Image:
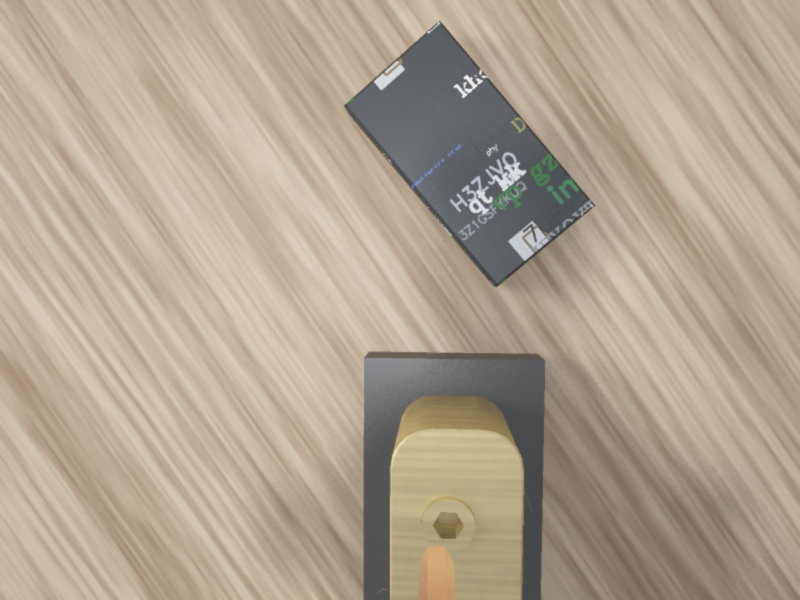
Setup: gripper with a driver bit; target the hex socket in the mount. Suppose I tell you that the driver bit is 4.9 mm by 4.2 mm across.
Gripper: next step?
Shift the driver bit 1.9 mm to the right and 0.8 mm nearer to the camera. Then slide it straight in.
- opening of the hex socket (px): [448, 525]
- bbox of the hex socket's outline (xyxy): [433, 512, 463, 539]
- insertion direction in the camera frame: [0.06, -0.06, 1.00]
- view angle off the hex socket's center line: 24°
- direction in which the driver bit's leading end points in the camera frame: [0.05, -0.04, 1.00]
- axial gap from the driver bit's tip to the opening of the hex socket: 9.9 mm
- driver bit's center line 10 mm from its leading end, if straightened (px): [436, 597]
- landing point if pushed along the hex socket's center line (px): [436, 530]
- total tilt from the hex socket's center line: 1°
